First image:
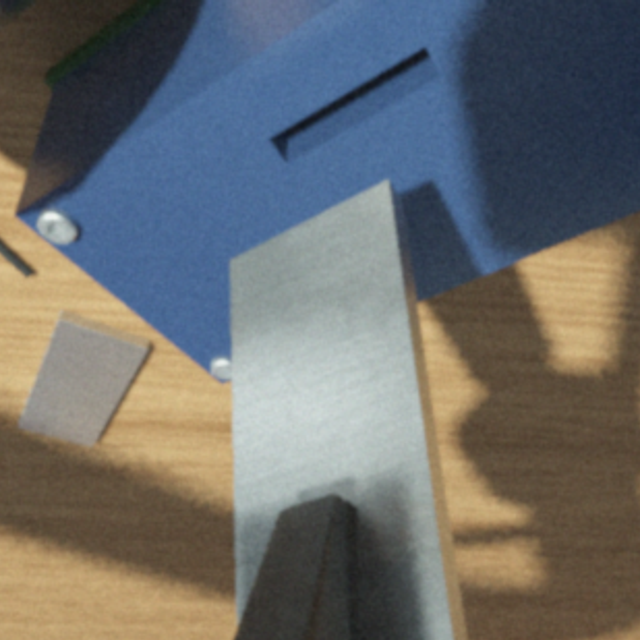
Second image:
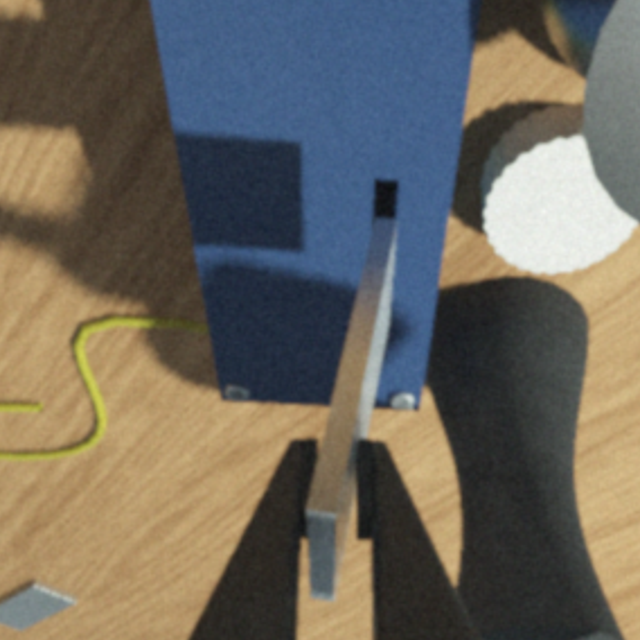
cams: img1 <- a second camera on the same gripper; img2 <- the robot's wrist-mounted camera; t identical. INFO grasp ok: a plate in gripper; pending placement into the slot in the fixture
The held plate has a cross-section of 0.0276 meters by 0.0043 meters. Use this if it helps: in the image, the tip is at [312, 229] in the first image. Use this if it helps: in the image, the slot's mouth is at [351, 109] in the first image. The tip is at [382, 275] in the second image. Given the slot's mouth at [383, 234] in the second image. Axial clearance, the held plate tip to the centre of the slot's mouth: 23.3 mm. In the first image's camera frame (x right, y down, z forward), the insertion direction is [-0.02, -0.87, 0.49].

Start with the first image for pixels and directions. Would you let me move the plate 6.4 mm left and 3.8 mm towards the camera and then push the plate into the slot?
Not yet. That move goes the wrong way. Swing the plate's tail end 3° left and 6° towards the camera, pivoting on its tip. Move the plate 6.4 mm right and 3.8 mm towards the camera. Then slide it straight in.
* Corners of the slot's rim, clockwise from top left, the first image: [268, 138], [425, 46], [440, 77], [286, 163]
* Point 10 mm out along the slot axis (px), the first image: [352, 149]
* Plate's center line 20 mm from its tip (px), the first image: [321, 341]
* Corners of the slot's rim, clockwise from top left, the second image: [374, 178], [399, 180], [390, 283], [368, 282]
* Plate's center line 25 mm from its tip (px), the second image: [364, 361]
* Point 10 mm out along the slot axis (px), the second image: [382, 262]
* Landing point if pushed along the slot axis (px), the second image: [384, 206]
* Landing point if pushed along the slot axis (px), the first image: [312, 132]
